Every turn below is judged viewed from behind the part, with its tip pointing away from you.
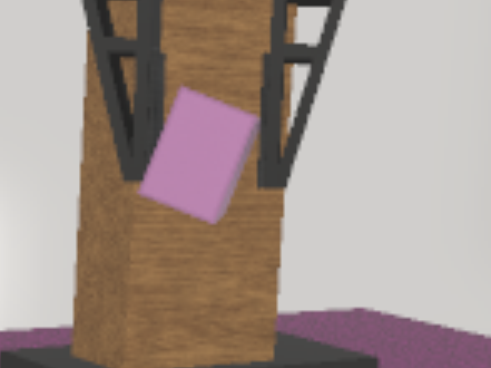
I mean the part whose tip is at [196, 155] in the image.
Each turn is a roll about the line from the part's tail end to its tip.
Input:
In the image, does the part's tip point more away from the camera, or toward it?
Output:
Toward

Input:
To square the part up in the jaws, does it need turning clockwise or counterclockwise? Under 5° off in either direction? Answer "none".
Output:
Clockwise
